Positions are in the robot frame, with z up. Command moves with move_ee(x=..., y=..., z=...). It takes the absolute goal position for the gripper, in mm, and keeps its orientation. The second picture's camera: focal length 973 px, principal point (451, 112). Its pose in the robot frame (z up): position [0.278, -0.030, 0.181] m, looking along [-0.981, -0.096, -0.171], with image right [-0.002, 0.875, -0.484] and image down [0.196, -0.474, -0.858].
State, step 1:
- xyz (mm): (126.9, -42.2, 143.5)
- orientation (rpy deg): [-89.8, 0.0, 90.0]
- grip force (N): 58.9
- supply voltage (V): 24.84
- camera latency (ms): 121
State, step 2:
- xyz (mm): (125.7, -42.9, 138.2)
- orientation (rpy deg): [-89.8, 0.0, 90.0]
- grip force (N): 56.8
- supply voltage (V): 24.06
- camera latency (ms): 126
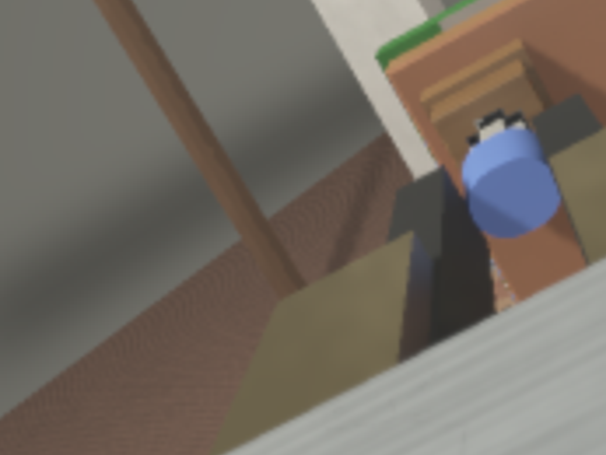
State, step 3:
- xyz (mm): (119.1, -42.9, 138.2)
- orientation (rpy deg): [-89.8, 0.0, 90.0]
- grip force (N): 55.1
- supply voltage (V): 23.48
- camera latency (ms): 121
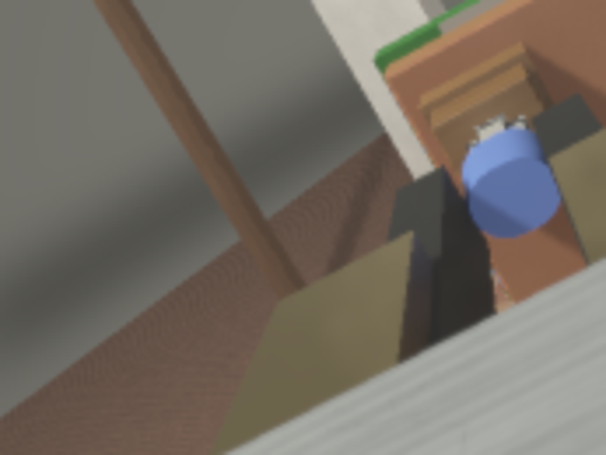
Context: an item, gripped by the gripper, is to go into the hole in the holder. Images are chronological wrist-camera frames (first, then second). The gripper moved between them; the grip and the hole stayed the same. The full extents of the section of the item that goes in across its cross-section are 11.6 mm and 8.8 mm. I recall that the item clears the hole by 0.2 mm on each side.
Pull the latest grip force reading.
55.1 N
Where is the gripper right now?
(119.1, -42.9, 138.2)
